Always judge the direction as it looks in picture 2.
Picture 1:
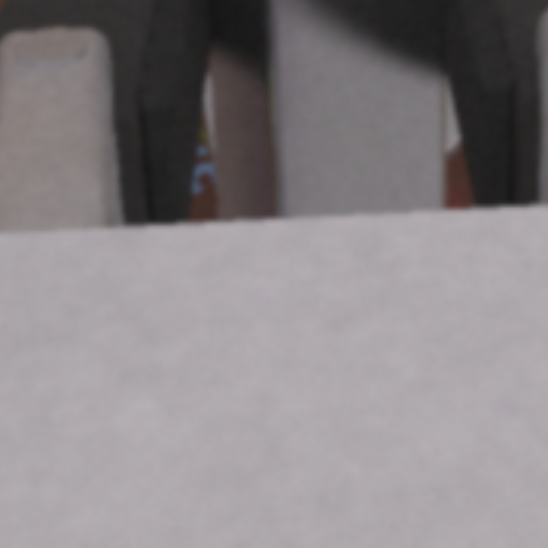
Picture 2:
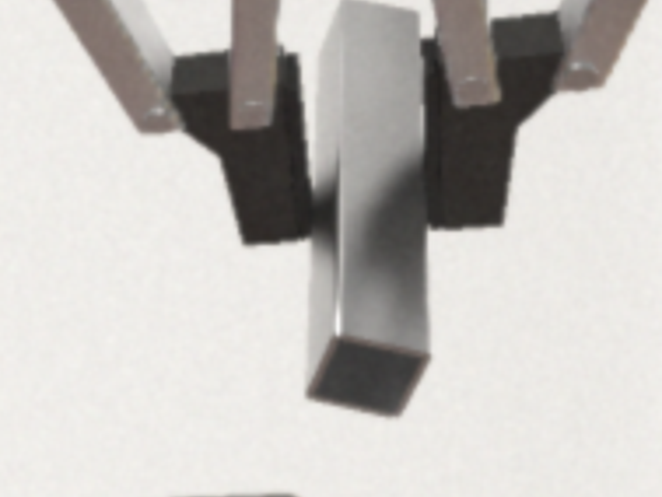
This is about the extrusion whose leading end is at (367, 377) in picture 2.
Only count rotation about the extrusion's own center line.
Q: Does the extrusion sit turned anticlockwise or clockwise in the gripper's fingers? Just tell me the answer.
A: clockwise
